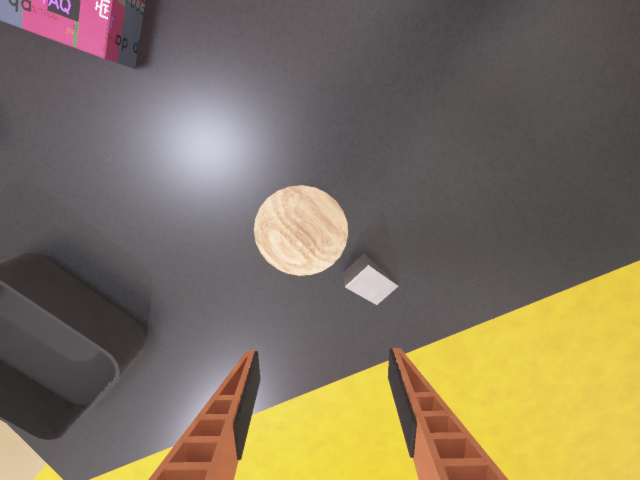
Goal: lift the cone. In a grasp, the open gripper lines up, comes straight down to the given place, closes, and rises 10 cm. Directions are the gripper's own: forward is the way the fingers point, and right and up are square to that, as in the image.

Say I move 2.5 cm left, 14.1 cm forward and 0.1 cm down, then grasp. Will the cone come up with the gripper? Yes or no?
No
